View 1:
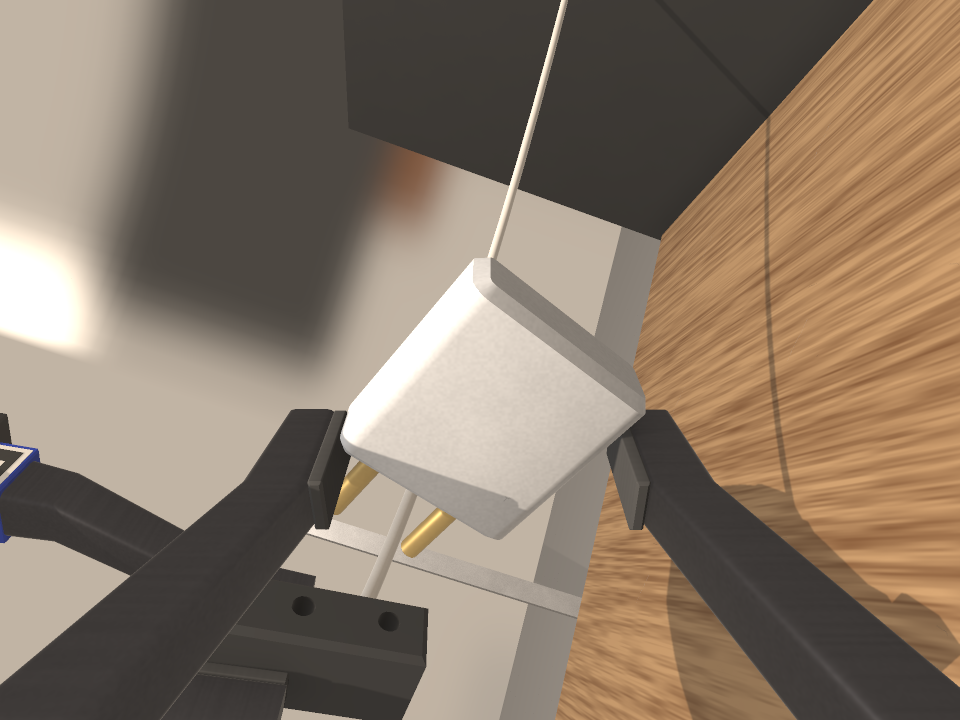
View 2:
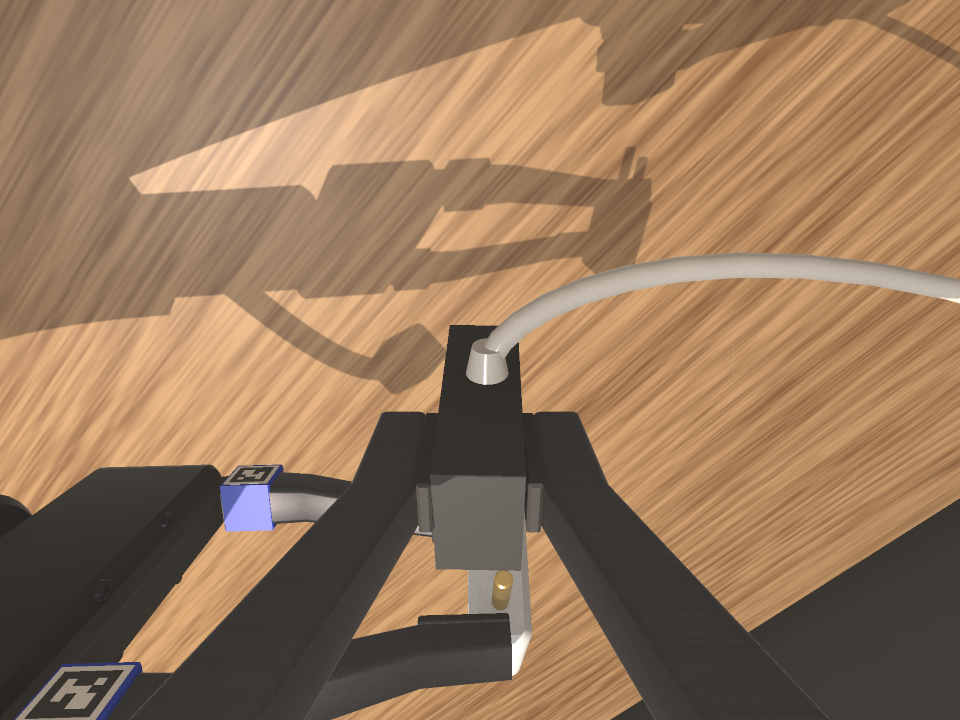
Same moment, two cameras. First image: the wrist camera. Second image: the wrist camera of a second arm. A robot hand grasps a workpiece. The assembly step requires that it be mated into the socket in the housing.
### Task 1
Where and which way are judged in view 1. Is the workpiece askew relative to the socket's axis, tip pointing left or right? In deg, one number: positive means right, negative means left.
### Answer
-20

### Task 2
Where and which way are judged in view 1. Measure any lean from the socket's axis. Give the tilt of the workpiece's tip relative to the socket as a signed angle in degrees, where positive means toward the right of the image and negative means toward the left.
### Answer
-20°

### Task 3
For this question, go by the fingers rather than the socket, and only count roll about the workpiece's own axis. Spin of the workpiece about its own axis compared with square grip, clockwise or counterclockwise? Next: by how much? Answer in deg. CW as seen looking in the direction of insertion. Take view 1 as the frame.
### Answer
Clockwise, 1°

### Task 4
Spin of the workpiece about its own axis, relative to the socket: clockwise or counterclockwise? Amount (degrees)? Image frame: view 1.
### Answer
Clockwise, 3°

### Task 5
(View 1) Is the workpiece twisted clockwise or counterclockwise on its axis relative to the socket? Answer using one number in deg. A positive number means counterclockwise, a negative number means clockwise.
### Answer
-3

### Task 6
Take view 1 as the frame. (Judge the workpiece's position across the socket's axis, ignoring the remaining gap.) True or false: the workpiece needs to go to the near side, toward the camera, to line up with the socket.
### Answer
True
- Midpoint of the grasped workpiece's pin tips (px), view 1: (370,529)
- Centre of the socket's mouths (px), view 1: (346,613)
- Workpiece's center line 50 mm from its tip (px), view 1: (529,368)
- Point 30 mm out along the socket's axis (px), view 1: (380,516)
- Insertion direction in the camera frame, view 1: [-0.32, 0.83, 0.46]
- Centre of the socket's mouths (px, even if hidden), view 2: (486,464)
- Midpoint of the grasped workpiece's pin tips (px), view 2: (502,537)
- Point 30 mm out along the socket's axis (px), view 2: (486,557)
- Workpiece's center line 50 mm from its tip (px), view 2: (494,600)
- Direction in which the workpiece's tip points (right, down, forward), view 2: [0.02, -0.60, -0.80]
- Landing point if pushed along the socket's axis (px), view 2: (504,465)
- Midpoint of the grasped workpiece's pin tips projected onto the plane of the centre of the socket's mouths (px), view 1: (347,599)

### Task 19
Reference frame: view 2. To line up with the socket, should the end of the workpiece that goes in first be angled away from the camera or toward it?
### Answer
away

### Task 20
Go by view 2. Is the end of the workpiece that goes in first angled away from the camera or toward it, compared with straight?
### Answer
toward
